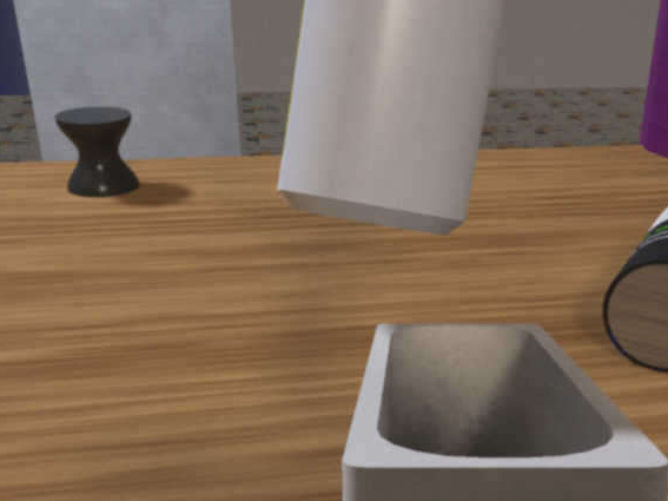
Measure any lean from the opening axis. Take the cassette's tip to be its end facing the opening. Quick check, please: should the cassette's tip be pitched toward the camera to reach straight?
No
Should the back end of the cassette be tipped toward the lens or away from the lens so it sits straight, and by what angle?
Toward the lens, 2°
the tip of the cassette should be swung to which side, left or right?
right
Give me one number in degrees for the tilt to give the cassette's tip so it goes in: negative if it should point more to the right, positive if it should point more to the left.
-10°
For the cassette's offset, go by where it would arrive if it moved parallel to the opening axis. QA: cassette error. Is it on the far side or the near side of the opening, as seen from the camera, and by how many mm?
Far side, 11.5 mm
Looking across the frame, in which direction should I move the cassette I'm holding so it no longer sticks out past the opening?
To the right.
